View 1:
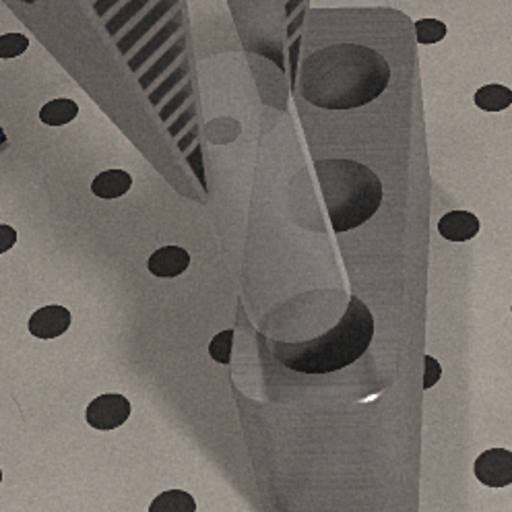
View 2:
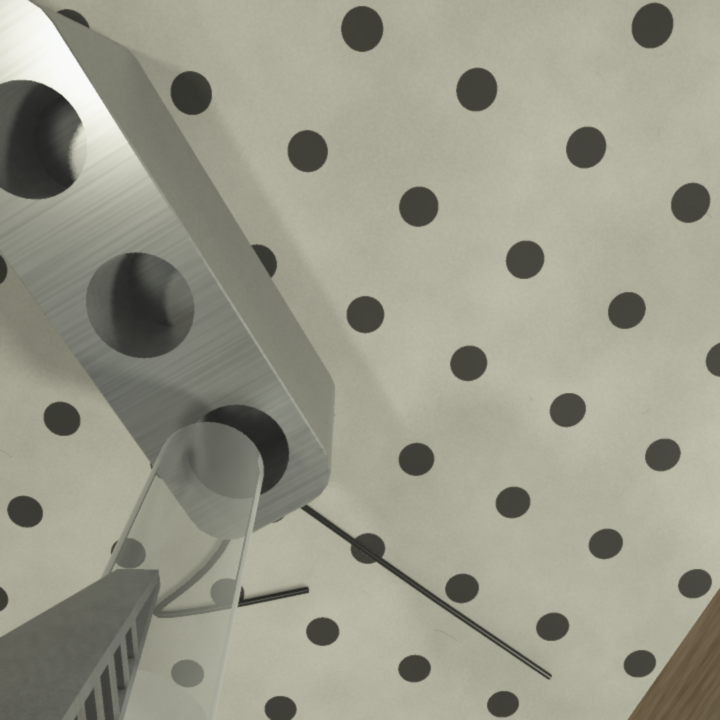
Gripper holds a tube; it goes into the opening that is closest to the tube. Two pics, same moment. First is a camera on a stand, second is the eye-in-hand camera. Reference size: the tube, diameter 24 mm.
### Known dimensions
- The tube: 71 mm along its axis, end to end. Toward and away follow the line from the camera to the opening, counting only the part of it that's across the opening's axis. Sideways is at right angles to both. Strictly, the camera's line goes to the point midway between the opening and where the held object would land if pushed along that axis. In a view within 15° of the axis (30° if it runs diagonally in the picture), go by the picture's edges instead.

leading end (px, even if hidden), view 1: (298,299)
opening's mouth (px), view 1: (320,330)
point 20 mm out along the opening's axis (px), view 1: (309,274)
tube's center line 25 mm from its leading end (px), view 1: (276,236)
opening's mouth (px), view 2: (238,452)
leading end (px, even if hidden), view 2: (211,466)
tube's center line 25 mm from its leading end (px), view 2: (190,532)
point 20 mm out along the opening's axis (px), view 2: (224,489)
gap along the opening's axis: 8 mm
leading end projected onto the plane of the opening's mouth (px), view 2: (218,452)
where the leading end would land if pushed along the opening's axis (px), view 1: (303,321)
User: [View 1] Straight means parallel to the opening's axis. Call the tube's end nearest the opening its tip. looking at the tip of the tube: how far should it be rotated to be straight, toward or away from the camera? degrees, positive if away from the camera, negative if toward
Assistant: -5°
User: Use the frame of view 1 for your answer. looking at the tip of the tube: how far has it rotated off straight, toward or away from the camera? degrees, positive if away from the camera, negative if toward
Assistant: +5°
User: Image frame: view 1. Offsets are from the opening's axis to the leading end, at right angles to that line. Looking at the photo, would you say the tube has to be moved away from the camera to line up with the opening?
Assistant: No
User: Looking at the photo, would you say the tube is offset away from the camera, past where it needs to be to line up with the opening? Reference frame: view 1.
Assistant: Yes
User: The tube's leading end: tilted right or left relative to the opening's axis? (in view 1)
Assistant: right
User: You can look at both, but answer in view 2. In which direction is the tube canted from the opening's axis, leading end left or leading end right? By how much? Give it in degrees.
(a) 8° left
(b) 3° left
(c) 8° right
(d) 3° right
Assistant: b
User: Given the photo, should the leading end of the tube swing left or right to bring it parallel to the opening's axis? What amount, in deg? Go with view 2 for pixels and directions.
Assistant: 3° right
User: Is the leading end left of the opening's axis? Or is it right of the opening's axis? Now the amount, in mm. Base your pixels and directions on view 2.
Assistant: 5 mm left
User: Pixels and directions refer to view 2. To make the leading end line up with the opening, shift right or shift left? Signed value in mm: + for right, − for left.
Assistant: +5
